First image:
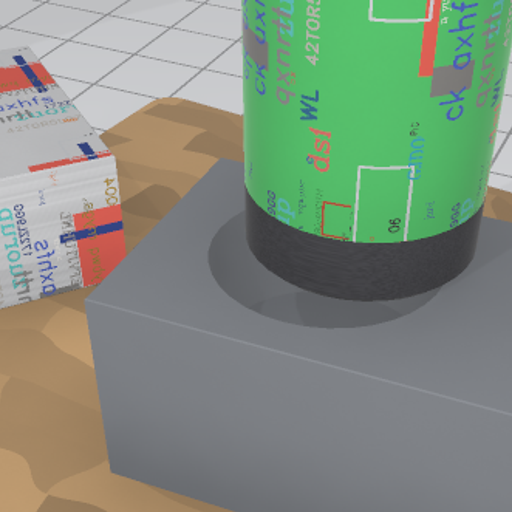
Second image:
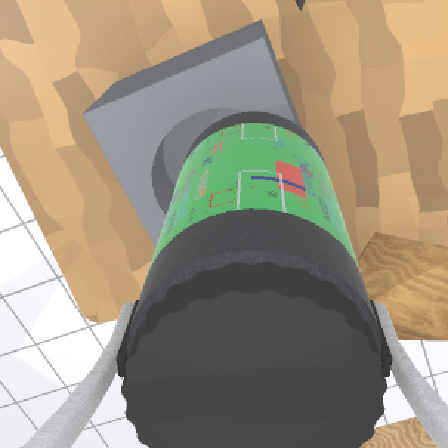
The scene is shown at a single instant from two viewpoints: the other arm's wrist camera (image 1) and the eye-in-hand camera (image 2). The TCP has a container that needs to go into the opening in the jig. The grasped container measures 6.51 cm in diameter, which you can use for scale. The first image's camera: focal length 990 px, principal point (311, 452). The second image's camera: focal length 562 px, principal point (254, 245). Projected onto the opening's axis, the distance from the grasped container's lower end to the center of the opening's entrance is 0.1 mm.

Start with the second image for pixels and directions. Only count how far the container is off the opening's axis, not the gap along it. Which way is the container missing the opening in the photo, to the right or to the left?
It's missing it to the right.
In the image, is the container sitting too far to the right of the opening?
Yes
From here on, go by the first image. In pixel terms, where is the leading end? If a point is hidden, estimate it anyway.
(360, 237)
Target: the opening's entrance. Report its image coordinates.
(328, 255)
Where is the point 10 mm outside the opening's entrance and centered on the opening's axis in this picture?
(330, 223)
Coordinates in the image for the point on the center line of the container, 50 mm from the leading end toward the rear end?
(374, 62)
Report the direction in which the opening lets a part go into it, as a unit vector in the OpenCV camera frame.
[-0.03, 0.72, 0.70]
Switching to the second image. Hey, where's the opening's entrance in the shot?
(225, 181)
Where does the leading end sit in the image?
(254, 182)
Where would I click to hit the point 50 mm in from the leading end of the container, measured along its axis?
(254, 231)
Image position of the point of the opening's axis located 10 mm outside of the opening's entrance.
(224, 189)
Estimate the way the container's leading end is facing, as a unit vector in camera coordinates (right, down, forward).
[0.00, -0.47, 0.88]
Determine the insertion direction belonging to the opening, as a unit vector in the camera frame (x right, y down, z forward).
[0.00, -0.47, 0.88]
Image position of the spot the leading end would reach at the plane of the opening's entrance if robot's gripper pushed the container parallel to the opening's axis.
(254, 182)
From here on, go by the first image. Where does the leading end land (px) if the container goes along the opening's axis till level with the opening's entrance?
(360, 238)
